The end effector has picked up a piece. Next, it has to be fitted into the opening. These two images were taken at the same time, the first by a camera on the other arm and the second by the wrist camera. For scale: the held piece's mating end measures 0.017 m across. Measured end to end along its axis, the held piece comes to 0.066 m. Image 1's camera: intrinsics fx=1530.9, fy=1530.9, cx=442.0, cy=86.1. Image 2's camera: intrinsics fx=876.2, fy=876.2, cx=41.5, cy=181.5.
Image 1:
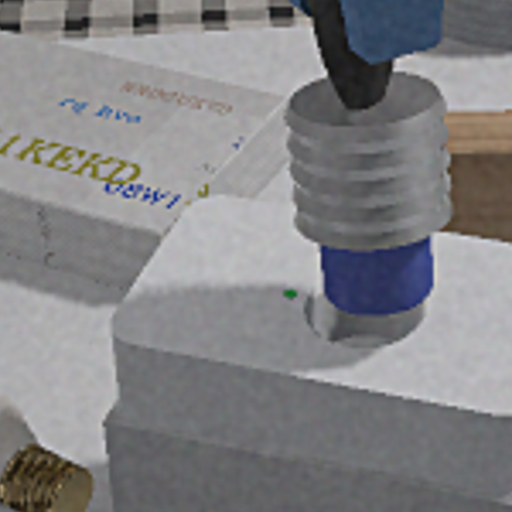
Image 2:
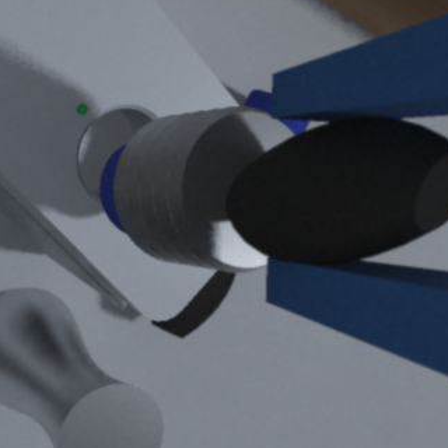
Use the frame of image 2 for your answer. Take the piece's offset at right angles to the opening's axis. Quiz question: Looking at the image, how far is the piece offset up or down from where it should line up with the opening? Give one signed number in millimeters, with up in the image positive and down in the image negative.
-4.3 mm

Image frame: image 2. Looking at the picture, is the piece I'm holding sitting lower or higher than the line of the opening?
lower

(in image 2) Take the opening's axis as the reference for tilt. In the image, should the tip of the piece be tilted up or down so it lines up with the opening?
up

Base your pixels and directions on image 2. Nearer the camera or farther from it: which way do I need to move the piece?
Nearer the camera.
